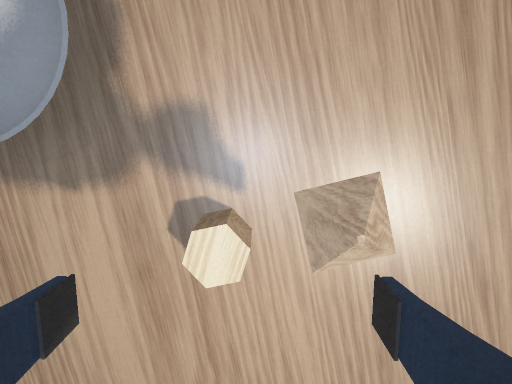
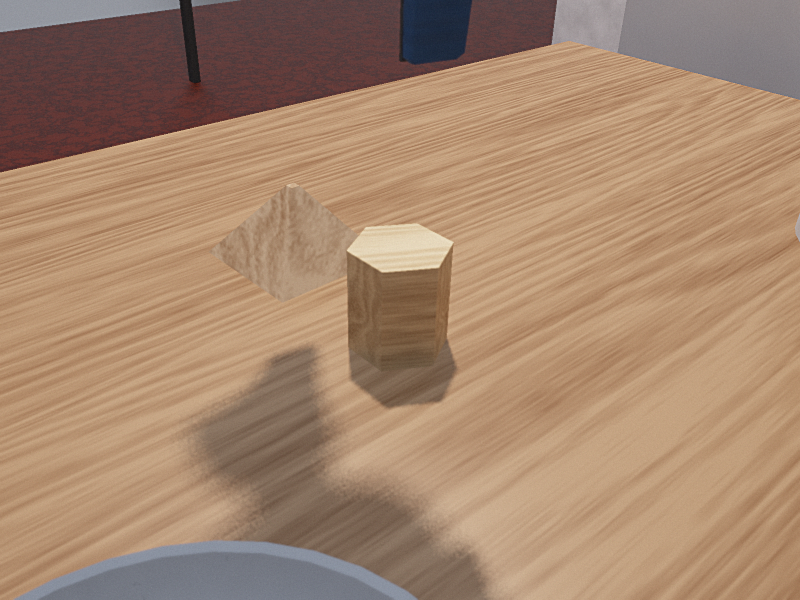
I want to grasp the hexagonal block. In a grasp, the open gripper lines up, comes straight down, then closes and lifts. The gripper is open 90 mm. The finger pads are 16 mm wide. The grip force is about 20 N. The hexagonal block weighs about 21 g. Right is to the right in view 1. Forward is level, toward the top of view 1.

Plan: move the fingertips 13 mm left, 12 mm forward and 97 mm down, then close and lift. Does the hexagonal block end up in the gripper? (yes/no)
no

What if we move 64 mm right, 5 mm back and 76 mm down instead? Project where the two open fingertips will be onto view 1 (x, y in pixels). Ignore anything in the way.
(275, 240) and (446, 240)

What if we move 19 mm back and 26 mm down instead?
(116, 312) and (347, 312)

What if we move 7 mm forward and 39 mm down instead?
(125, 237) and (342, 237)

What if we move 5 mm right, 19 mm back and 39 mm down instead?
(142, 297) and (352, 297)
